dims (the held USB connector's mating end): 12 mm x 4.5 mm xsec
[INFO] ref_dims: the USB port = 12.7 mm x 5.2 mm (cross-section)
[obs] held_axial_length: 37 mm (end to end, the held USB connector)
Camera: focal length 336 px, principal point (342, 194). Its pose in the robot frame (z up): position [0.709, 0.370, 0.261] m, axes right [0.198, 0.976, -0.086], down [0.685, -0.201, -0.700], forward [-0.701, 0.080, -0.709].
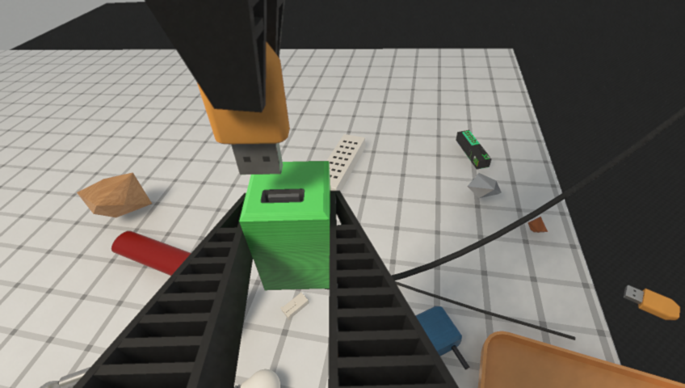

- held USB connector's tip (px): (261, 170)
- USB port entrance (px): (282, 195)
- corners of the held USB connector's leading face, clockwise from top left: (242, 165), (283, 164), (281, 174), (239, 175)
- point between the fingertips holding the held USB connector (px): (247, 93)
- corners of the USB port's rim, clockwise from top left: (263, 190), (303, 189), (302, 201), (261, 202)
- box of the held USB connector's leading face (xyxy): [239, 164, 283, 175]
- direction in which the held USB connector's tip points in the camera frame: [0.01, 0.73, 0.68]
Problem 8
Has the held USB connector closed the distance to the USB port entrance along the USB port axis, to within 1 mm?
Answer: no
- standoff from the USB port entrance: 10.4 mm
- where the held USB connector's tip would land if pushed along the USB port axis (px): (267, 195)
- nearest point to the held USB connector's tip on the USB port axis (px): (277, 170)
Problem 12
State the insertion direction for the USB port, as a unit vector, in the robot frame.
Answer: [-0.03, -0.07, -1.00]
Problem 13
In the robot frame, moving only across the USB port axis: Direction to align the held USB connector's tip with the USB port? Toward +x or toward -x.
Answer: +x
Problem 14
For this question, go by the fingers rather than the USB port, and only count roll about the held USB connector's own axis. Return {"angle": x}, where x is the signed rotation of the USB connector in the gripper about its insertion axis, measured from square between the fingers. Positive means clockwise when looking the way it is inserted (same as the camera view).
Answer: {"angle": -5}
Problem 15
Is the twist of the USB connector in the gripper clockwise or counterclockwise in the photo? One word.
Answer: counterclockwise
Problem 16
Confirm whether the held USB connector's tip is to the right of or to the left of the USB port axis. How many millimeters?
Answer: left, 4.4 mm
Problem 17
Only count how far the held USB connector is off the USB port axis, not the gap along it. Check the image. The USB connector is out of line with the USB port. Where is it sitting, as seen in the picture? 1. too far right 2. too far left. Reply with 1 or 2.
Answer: 2
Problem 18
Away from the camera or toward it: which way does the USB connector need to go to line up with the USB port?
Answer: toward
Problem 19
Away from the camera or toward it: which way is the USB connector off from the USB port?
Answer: away
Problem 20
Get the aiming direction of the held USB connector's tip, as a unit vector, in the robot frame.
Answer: [0.02, -0.08, -1.00]
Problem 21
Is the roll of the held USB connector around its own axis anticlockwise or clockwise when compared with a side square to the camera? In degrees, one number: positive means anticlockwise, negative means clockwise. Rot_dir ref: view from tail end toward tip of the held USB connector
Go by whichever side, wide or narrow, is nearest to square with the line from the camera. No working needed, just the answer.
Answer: -17
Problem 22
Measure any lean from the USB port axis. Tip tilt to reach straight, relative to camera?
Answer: 3° away from the camera.
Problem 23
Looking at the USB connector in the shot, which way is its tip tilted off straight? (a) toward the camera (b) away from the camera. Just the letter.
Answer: a
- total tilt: 3 degrees
